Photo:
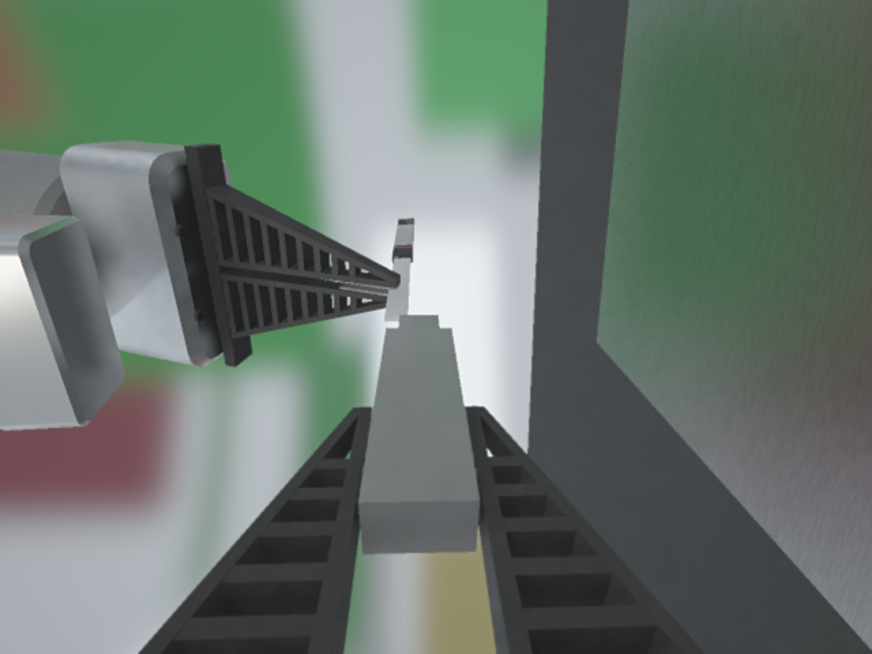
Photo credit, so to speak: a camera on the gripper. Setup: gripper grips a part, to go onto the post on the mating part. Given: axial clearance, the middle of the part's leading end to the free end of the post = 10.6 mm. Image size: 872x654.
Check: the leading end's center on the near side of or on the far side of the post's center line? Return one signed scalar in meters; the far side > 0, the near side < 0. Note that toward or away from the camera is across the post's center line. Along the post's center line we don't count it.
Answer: -0.0040
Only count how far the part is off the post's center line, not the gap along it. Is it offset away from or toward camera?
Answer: Toward
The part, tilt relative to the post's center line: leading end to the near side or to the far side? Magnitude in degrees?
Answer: Far side, 1 deg
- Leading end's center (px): (419, 323)
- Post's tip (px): (396, 319)
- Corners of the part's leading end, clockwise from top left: (399, 314), (438, 314), (438, 331), (399, 331)
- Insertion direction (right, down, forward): [-0.04, -0.43, 0.90]
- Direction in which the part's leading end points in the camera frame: [-0.04, -0.42, 0.91]
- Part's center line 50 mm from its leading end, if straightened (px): (419, 429)
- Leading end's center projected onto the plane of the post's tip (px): (418, 309)
